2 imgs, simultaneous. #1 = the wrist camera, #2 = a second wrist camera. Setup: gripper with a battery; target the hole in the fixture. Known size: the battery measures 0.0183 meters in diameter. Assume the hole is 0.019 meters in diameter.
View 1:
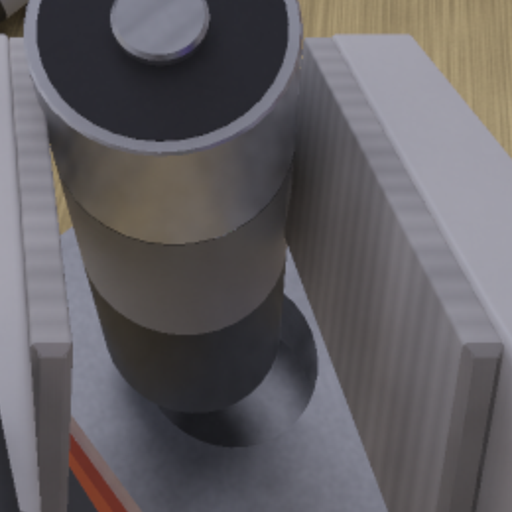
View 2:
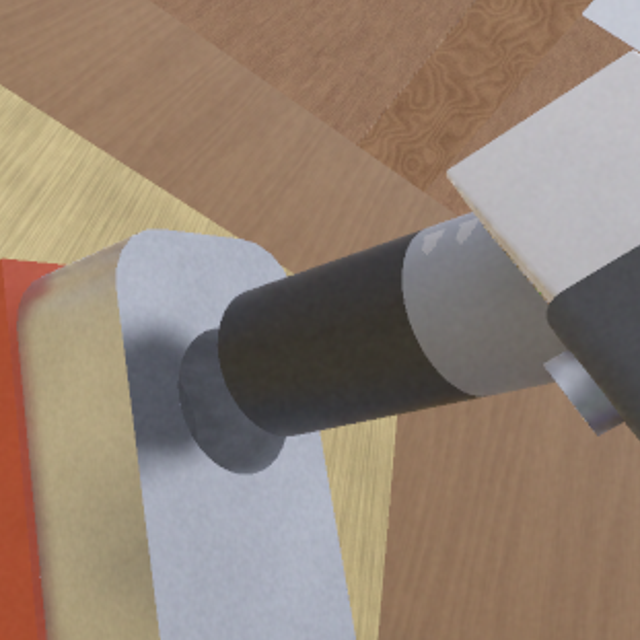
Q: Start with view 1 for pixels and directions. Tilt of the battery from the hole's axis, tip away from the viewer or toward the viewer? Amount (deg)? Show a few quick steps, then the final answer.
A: If it were straight, the battery would be seen about 17° from end-on
It's seen about 17° from end-on
Its tail end leans 17 - 17 = 0°
Answer: 0°
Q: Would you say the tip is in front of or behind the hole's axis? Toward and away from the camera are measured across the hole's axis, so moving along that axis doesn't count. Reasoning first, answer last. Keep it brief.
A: View 1: tip at (190, 323), hole at (228, 356)
View 2: tip at (271, 362), hole at (234, 399)
Let g be the gap along the axis, d the offset away from view 1's camera, and s the offset to the right in view 1
s ≈ -3.7 mm
In view 1 it looks 3.2 mm out along the axis: 0.27 g + 0.96 d + 0.04 s = 3.2
In view 2 it looks 5.5 mm out along the axis: 0.72 g + 0.52 d + 0.46 s = 5.5
Solving: g = 9.4 mm, d = 0.8 mm
Answer: behind
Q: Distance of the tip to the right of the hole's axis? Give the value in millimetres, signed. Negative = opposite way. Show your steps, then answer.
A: Tip at (190, 323), hole at (228, 356)
Gap along the axis ≈ 9.5 mm
Pushed straight in, it lands at (193, 349)
Its miss has a component of 34.4 px to the left
Scale that way ≈ 9.24 px/mm
Offset = 34.4 / 9.24 = 3.7 mm
Answer: -3.7
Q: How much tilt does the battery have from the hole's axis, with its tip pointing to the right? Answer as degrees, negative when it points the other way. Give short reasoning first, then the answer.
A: Tip at (190, 323)
50 mm back along its center line: (170, 120)
If it were straight, that would be at (170, 120)
The difference has a component of 0.0 px to the left
At about 13.52 px/mm, that's 0.0 / 13.52 = 0.0 mm
Its tail end leans asin(0.0 / 50) = 0° that way
Answer: 0
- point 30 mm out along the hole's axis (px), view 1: (225, 263)
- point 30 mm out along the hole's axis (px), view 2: (431, 350)
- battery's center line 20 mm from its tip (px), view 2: (407, 324)
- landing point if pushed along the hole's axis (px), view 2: (217, 377)
